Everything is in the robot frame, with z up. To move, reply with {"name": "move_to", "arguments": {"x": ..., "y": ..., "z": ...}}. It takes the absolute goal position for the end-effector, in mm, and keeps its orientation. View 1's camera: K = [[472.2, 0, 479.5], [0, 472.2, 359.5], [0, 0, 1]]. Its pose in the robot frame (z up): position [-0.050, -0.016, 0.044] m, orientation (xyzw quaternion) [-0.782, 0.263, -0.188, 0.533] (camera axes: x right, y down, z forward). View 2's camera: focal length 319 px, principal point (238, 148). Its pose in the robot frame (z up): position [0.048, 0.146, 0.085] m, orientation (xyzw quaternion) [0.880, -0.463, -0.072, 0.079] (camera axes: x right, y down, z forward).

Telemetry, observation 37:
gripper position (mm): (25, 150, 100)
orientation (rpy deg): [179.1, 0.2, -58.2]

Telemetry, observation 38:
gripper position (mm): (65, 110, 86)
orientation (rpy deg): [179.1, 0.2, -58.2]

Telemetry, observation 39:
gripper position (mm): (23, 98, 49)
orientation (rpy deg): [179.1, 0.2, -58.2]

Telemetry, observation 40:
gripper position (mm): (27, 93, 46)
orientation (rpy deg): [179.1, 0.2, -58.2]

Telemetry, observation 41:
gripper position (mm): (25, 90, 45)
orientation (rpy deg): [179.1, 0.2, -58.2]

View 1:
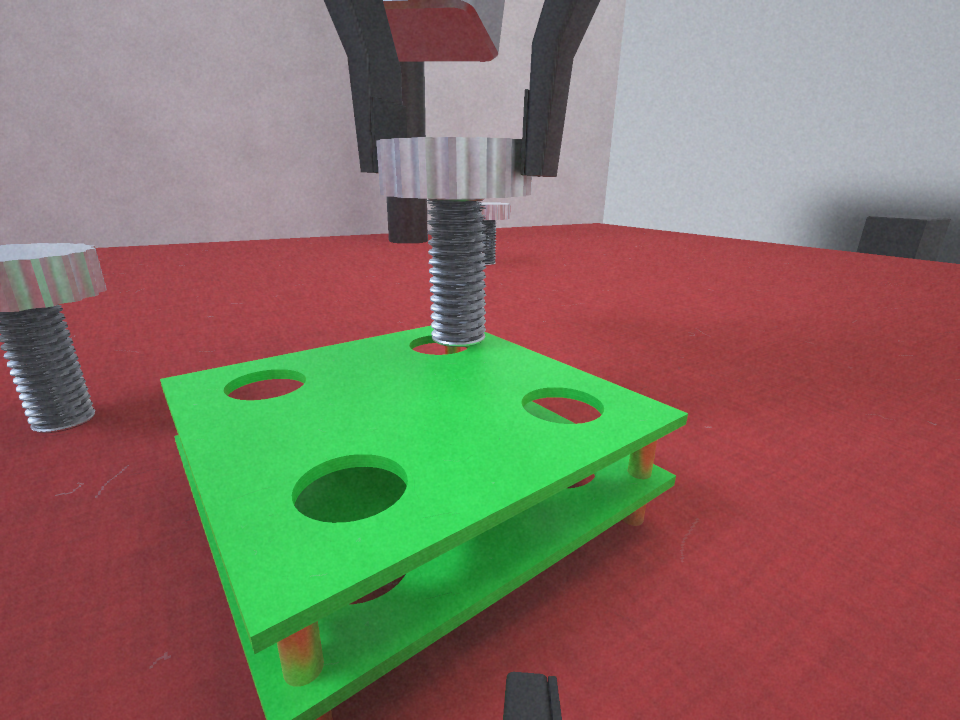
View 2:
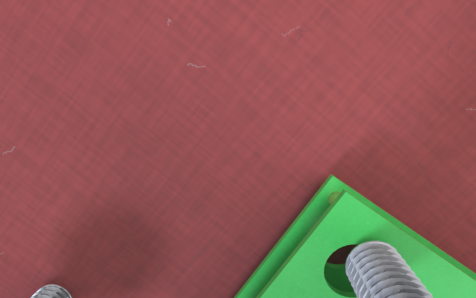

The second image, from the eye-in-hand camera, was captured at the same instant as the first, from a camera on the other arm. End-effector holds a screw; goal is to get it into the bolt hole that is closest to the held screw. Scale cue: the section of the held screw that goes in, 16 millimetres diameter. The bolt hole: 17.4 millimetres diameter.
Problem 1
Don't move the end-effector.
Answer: {"name": "move_to", "arguments": {"x": 25, "y": 90, "z": 45}}

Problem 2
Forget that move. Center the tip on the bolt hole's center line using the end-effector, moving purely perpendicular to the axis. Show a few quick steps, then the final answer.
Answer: Now at (25, 90, 45)
Move by (-5, 2, 0)
x: 25 - 5 = 20
y: 90 + 2 = 92
z: 45 + 0 = 45
So: {"name": "move_to", "arguments": {"x": 20, "y": 92, "z": 45}}
